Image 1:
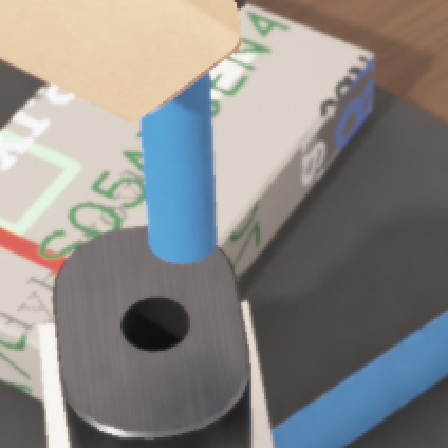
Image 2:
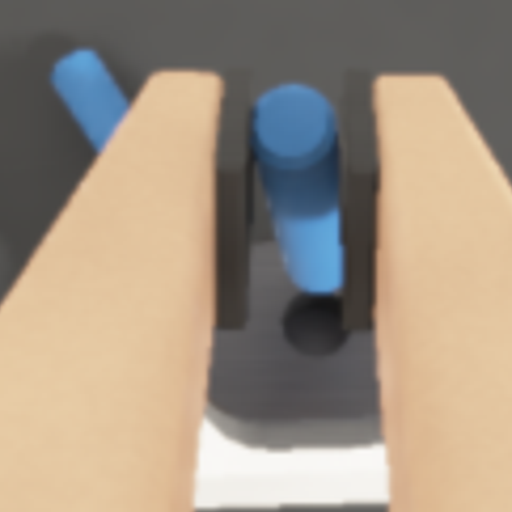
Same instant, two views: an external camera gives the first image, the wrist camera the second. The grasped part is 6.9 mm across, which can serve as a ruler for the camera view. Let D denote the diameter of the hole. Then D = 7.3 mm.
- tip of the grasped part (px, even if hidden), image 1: [183, 244]
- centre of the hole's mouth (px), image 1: [155, 323]
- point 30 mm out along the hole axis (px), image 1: [139, 124]
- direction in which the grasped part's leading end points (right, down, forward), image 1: [0.02, 0.74, 0.68]
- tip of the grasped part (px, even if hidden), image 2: [320, 260]
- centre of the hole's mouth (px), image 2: [317, 322]
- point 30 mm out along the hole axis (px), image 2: [322, 247]
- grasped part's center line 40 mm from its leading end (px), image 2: [291, 124]
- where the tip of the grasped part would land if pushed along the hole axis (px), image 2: [317, 290]
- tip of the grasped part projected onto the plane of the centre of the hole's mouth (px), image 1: [188, 321]
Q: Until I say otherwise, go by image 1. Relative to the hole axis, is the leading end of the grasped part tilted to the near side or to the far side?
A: near side
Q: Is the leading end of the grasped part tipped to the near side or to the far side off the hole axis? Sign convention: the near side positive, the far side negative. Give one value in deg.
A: 4.1
